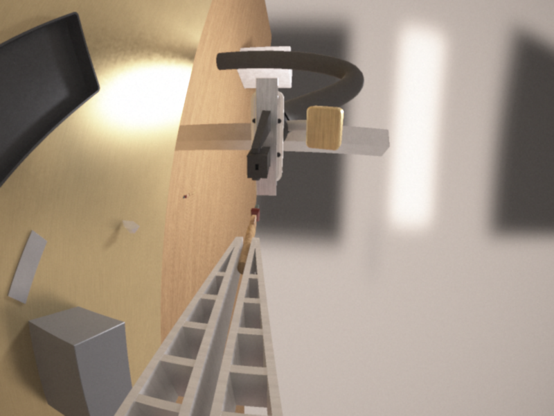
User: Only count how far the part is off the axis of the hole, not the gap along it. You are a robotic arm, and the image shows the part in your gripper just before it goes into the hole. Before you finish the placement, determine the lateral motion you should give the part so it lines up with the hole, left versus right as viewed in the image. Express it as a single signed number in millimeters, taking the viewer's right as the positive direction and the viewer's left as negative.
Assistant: -7 mm

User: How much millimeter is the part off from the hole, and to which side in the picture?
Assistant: 7 mm to the right

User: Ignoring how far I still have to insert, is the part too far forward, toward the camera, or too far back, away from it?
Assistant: It's too far back.
